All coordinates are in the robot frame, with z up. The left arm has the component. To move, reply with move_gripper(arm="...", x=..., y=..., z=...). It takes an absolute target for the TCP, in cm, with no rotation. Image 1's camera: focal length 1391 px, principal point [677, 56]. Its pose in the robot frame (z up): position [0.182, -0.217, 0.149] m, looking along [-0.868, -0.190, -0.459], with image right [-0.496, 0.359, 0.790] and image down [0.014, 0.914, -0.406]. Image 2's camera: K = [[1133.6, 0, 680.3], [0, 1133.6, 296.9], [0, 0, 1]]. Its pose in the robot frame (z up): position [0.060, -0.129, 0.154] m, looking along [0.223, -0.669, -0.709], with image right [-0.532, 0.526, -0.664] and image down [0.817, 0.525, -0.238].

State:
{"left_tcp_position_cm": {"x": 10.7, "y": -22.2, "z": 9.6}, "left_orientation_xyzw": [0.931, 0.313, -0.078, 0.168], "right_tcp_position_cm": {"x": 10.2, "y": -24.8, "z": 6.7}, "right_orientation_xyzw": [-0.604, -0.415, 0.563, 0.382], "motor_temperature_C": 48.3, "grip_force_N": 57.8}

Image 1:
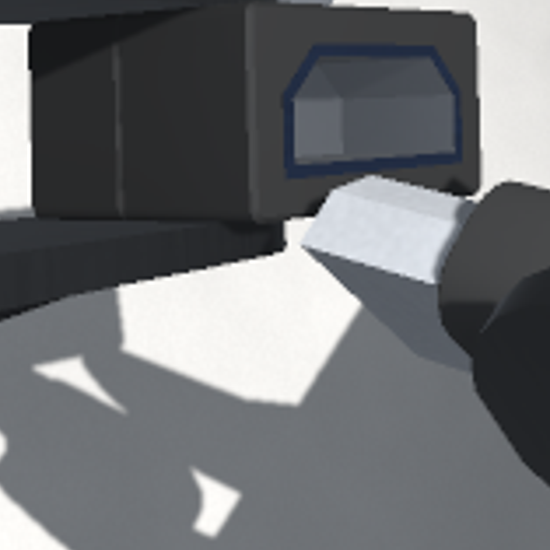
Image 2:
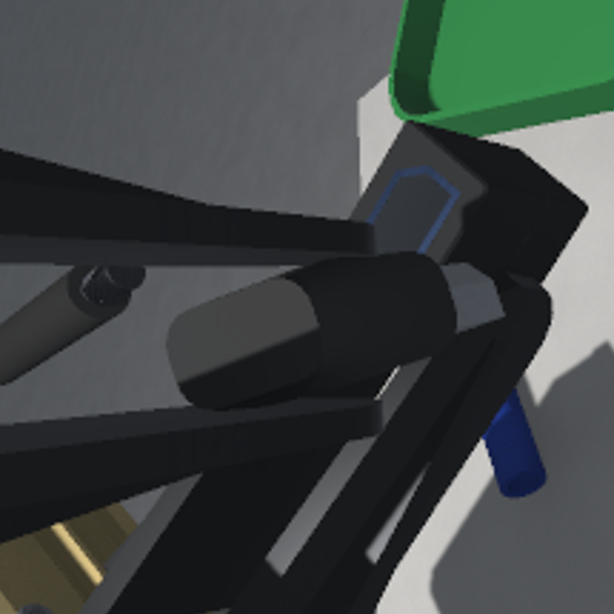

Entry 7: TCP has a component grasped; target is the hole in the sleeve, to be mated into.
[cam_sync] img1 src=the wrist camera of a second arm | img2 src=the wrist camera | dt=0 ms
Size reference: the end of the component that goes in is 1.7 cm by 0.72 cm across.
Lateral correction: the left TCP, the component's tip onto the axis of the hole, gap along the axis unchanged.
move_gripper(arm="left", x=10.4, y=-23.2, z=10.0)

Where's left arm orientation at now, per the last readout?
[0.931, 0.313, -0.078, 0.168]
